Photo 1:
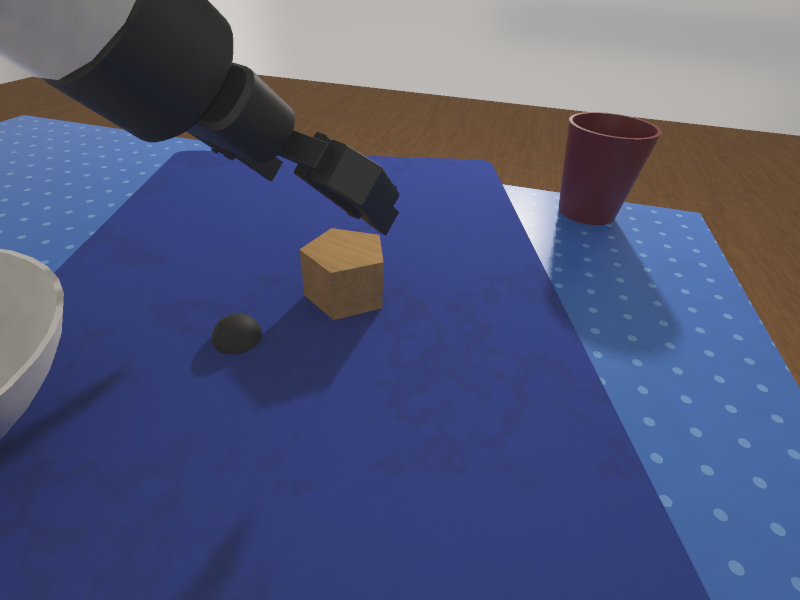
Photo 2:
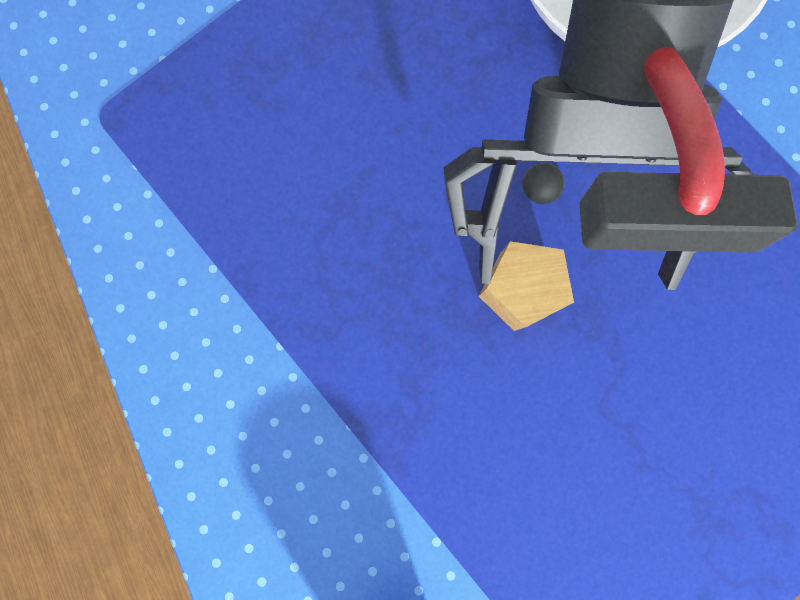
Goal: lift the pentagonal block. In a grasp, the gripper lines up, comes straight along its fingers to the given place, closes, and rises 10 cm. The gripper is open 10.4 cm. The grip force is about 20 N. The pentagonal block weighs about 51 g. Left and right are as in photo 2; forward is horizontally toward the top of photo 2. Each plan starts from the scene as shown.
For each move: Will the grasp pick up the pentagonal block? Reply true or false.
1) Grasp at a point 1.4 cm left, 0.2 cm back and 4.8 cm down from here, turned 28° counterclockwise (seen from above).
true
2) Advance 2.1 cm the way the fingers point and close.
false
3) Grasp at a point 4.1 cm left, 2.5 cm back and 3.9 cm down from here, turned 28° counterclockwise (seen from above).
false
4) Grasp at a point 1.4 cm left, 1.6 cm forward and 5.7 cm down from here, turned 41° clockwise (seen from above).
true
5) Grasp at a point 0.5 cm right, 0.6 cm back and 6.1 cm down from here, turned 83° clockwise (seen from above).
true
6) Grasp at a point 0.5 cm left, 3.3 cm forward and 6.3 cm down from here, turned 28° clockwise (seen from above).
false
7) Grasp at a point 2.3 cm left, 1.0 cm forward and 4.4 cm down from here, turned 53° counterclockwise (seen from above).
true
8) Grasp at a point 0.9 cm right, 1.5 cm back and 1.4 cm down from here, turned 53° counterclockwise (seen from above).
false
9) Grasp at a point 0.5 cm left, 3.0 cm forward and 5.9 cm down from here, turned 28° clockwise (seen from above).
false
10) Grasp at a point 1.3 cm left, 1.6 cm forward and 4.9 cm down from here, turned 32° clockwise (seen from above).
true
